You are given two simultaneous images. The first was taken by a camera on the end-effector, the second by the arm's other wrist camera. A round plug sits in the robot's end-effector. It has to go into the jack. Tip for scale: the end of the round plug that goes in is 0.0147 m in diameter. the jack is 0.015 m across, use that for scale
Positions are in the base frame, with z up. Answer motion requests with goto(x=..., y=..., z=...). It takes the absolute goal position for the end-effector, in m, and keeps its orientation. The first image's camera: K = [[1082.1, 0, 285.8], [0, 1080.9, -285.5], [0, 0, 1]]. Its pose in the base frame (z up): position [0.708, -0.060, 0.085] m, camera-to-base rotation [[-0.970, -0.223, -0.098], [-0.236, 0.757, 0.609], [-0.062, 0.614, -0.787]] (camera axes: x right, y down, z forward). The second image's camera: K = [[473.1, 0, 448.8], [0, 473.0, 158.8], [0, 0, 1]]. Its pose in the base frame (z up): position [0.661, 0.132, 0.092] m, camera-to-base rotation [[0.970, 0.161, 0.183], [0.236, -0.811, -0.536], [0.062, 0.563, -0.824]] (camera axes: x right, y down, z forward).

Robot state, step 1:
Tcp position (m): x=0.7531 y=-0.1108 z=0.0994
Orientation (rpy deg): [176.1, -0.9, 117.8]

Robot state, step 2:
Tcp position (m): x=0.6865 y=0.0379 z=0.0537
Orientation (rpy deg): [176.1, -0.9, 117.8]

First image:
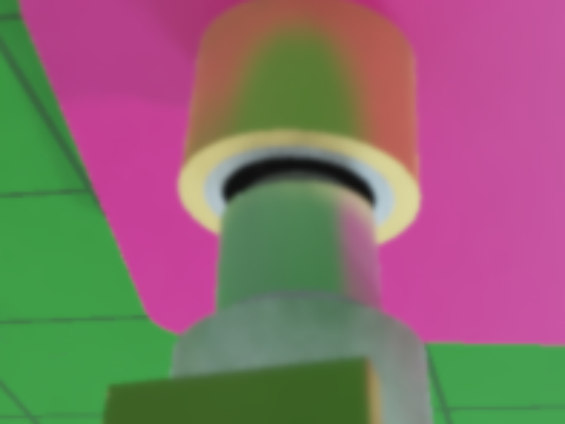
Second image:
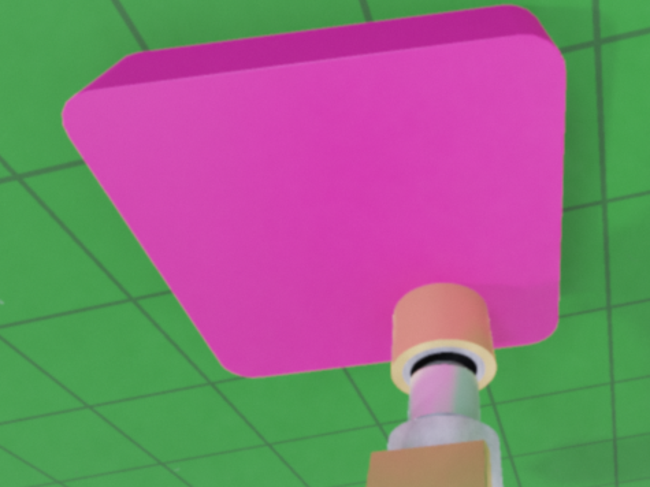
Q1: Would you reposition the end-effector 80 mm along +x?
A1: goto(x=0.7665, y=0.0379, z=0.0537)
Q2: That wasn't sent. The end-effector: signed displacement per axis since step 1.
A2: x=-0.0666 y=0.1487 z=-0.0457
